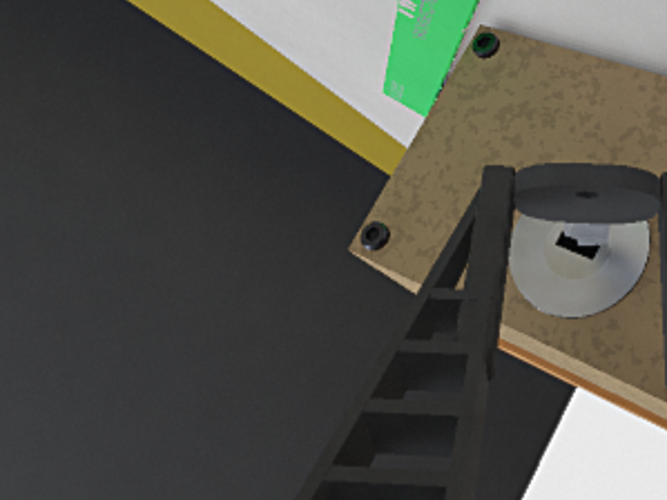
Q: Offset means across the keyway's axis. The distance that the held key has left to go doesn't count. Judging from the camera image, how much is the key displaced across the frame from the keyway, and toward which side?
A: 2.8 mm toward the right

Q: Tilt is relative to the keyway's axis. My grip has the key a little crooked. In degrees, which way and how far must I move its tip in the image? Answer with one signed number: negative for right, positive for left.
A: -17.0°

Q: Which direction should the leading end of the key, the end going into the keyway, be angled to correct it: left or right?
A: right

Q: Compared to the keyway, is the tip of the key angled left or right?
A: Left.

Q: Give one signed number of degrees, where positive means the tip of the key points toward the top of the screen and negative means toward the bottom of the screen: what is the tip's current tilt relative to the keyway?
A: 9.4

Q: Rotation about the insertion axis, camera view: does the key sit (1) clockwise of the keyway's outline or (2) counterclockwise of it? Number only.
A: 2

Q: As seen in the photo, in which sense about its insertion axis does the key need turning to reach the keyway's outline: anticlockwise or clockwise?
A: clockwise

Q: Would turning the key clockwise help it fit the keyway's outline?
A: Yes.
